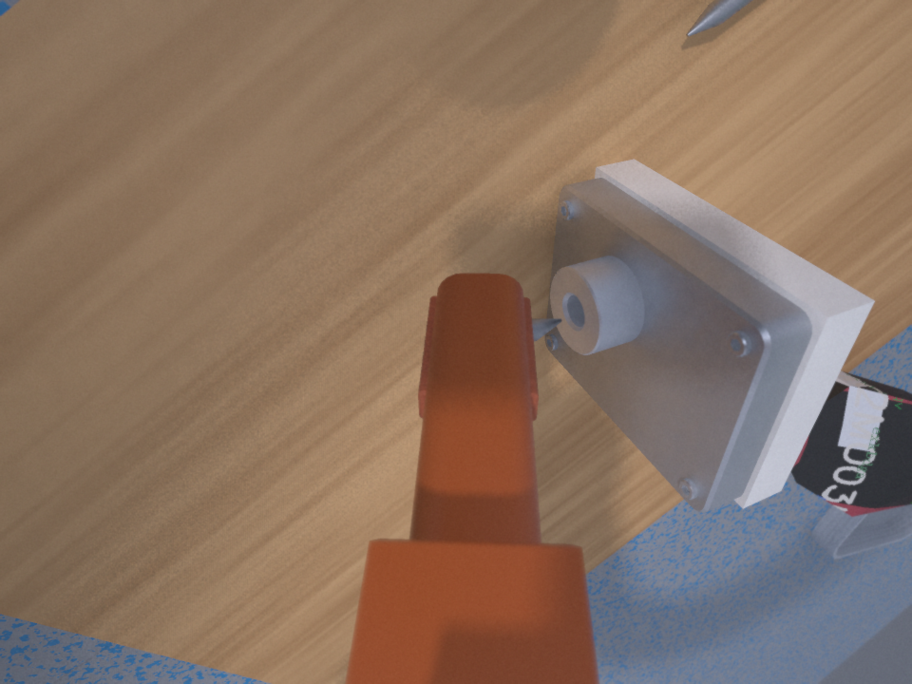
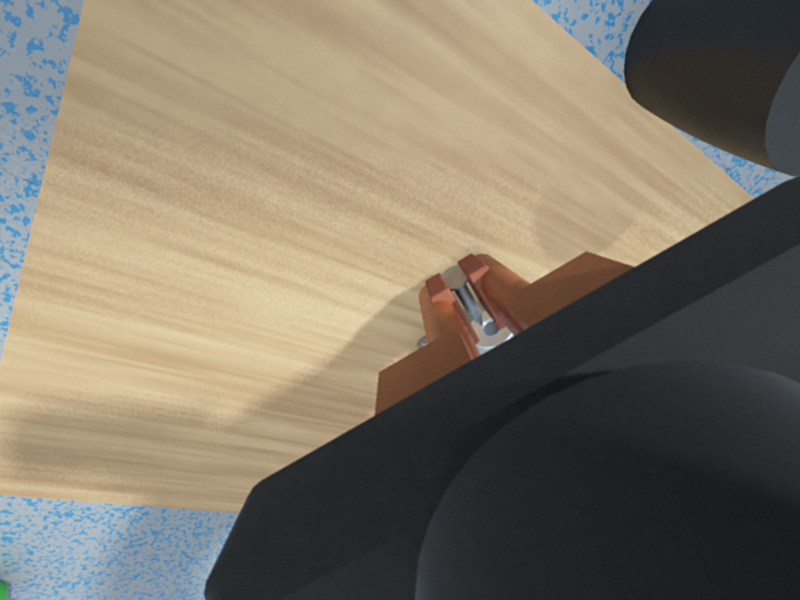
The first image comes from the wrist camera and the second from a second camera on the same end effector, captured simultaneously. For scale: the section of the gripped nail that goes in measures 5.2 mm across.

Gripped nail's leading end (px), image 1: (561, 320)
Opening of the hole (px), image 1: (573, 312)
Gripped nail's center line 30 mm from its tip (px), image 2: (455, 279)
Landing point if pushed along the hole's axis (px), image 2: (483, 327)
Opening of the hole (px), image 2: (491, 326)
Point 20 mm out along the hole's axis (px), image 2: (473, 295)
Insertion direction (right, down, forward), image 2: [0.46, 0.63, 0.62]
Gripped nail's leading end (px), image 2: (481, 325)
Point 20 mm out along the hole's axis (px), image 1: (495, 335)

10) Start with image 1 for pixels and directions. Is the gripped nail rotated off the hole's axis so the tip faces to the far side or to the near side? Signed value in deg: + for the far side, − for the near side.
2.8
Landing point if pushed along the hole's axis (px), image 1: (568, 317)

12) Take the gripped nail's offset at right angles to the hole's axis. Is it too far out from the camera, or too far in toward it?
Too far out from the camera, 3.1 mm.

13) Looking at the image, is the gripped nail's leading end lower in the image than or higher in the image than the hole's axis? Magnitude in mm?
Lower, 1.0 mm

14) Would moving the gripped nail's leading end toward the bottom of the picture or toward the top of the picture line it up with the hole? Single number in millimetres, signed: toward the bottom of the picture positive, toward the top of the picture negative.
-1.0
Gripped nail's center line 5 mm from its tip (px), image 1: (543, 326)
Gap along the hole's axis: 2.0 mm
